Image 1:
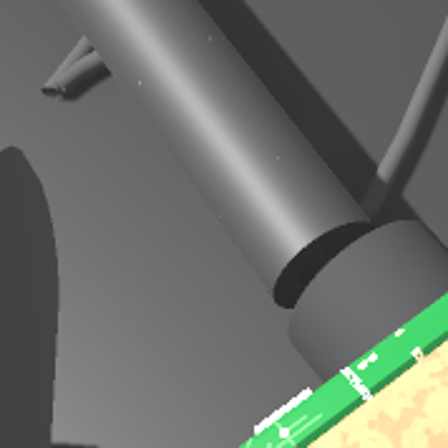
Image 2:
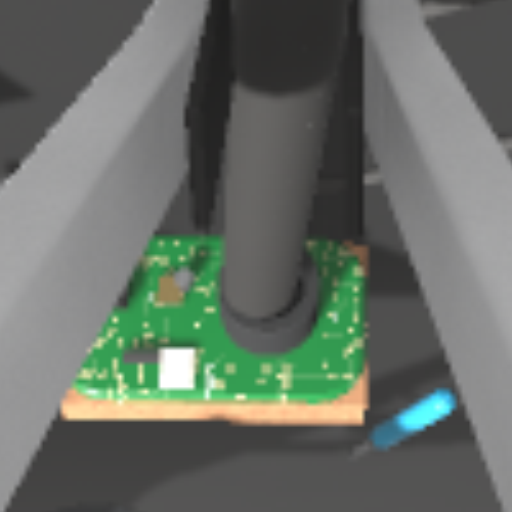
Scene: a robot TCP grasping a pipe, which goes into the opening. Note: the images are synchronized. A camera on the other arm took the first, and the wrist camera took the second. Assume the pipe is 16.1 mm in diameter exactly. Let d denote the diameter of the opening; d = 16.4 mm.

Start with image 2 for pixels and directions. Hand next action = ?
Swing the pipe's tail end 3.5 degrees to the left, pivoting on its tip. Move the pipe 2 mm to the right and 1 mm further from the camera. Then slide it straight in.
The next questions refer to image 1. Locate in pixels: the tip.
(326, 265)
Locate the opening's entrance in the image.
(359, 283)
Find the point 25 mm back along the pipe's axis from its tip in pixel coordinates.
(230, 137)
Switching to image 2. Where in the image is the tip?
(258, 281)
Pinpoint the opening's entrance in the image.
(269, 283)
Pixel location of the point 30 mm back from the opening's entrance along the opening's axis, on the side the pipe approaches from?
(267, 230)
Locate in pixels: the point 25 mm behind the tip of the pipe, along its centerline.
(264, 238)
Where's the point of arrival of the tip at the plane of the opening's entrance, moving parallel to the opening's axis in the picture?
(259, 288)
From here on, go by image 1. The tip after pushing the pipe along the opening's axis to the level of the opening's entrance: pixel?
(346, 288)
